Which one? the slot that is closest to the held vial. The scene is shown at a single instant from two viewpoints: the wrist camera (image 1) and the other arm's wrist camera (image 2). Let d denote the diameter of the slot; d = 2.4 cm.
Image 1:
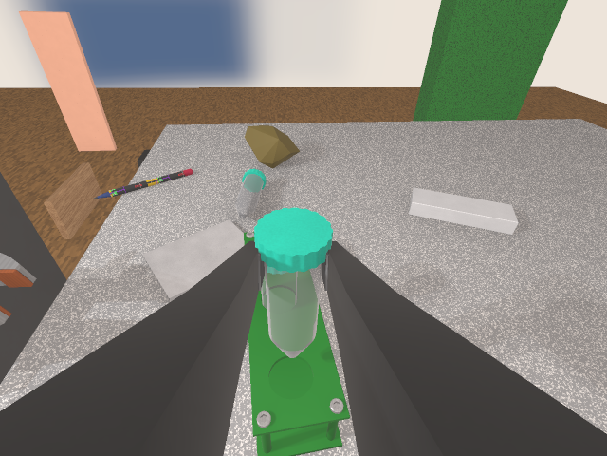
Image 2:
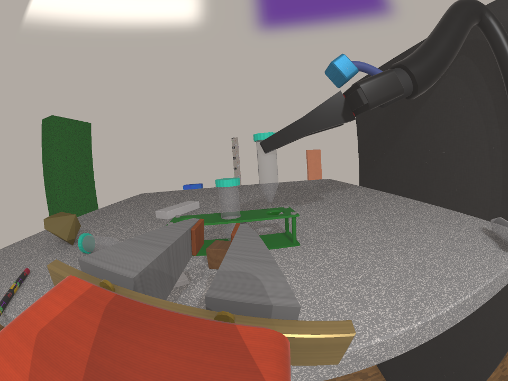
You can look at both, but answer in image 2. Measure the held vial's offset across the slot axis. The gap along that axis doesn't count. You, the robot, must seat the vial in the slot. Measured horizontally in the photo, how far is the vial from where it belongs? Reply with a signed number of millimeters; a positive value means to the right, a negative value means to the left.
-5.4 mm

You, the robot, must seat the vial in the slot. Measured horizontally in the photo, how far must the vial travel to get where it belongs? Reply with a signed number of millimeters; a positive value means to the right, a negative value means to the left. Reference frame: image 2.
+5.4 mm

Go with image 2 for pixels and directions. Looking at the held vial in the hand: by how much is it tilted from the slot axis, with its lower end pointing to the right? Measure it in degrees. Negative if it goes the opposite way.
0

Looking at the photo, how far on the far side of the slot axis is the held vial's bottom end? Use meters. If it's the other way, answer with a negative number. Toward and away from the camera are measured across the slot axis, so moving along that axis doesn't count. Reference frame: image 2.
0.0004

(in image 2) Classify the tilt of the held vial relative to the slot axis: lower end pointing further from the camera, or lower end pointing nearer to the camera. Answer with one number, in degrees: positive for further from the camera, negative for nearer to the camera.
0

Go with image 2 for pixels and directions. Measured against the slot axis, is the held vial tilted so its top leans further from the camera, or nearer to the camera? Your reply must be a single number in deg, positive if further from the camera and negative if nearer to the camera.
0
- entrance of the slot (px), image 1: (291, 376)
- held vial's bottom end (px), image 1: (292, 353)
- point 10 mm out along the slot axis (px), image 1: (291, 366)
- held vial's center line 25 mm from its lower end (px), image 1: (292, 323)
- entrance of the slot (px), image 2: (275, 212)
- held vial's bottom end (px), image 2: (270, 202)
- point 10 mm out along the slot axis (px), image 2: (274, 204)
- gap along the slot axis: 0.0133 m
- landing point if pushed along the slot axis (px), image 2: (270, 212)
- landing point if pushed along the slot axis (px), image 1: (292, 366)
